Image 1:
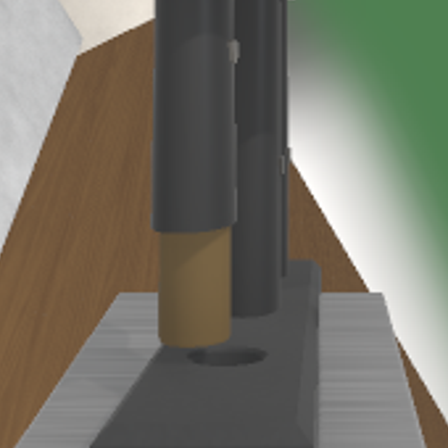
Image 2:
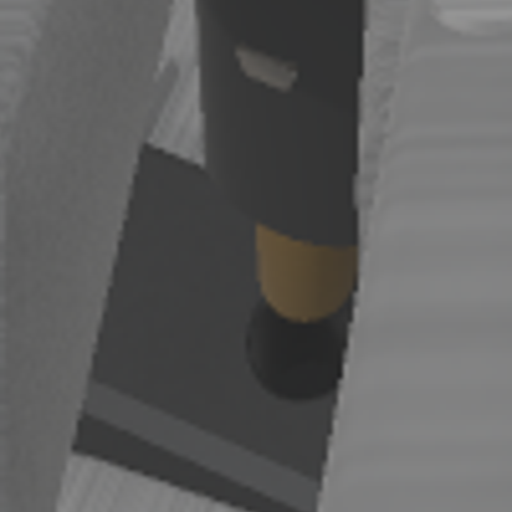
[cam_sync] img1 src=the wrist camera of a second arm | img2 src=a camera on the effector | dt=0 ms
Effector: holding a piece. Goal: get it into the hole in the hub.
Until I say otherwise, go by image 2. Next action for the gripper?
Move the piece 3.3 mm nearer to the camera. Then push it straight in.
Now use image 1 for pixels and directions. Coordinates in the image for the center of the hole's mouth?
[227, 355]
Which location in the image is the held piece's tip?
[194, 338]
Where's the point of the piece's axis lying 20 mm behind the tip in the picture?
[194, 134]
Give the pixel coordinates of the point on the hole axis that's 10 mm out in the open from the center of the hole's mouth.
[228, 251]
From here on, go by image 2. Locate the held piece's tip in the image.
[308, 269]
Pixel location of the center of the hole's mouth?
[305, 335]
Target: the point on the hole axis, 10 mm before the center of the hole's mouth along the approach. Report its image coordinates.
[301, 254]
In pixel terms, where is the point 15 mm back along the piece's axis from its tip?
[301, 138]
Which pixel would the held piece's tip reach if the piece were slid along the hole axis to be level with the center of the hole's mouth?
[309, 283]
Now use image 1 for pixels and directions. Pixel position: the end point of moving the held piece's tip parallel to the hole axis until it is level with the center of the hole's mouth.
[194, 358]
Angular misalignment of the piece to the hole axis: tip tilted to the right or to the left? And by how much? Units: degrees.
Right, 1.5 degrees
